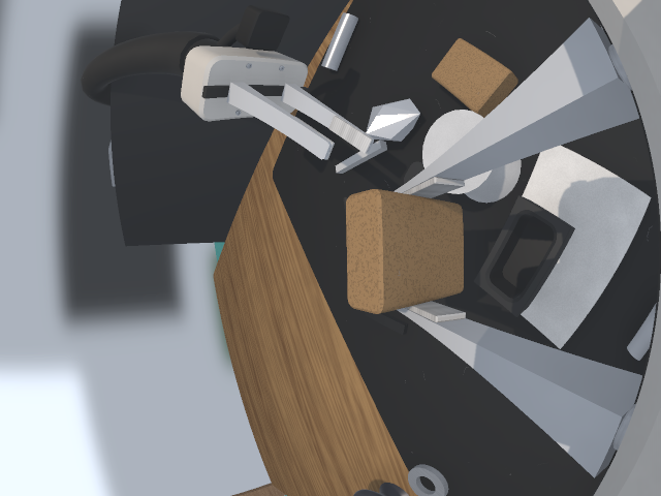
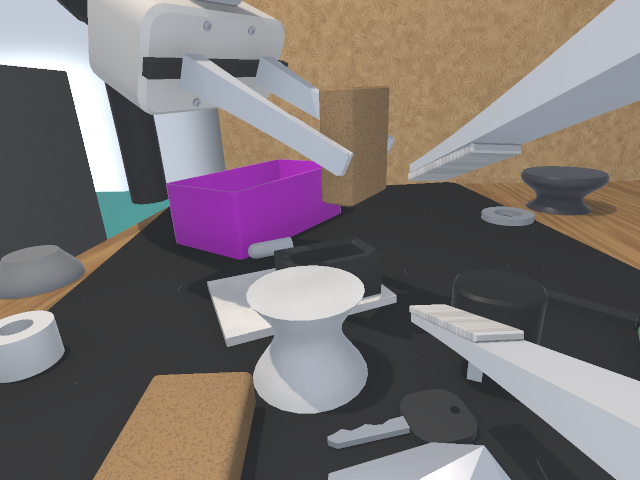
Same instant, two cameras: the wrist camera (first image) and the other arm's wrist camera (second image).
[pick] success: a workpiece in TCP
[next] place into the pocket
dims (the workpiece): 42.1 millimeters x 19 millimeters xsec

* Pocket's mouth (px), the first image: [520, 257]
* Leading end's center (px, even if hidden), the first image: [447, 248]
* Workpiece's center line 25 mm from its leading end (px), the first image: [416, 249]
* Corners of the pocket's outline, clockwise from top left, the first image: [522, 209], [557, 231], [514, 303], [484, 279]
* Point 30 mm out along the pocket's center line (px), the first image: [503, 261]
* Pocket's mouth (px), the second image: [326, 251]
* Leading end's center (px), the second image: [355, 195]
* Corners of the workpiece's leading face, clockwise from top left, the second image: [322, 202], [359, 185], [385, 188], [350, 207]
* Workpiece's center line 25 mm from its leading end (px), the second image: [355, 148]
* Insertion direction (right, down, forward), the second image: [0.04, 0.94, 0.34]
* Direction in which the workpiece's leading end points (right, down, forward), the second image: [0.03, 0.93, 0.37]
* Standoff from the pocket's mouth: 39.8 mm
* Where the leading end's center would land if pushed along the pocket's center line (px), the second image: [356, 262]
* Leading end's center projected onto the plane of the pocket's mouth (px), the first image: [480, 245]
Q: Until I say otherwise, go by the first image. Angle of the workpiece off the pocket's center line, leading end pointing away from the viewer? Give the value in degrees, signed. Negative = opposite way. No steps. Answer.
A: -1.4
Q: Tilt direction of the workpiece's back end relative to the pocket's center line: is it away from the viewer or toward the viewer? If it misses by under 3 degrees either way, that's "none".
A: none
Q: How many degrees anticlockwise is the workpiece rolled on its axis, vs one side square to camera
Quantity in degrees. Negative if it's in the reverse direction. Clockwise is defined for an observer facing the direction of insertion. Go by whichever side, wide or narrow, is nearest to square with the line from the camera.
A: -1.1
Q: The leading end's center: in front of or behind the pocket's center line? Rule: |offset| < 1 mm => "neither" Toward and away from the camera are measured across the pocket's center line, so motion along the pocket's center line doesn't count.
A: Behind
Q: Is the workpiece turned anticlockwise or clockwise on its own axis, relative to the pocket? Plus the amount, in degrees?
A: 32.9 degrees anticlockwise
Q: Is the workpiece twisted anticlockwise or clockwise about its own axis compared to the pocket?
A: Anticlockwise
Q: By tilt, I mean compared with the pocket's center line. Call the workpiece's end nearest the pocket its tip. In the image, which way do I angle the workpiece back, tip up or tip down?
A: Tip up
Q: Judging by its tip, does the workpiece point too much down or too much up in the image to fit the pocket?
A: down
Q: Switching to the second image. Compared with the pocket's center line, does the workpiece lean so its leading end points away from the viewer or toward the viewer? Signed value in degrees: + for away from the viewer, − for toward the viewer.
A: 2.1
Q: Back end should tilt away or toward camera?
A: away
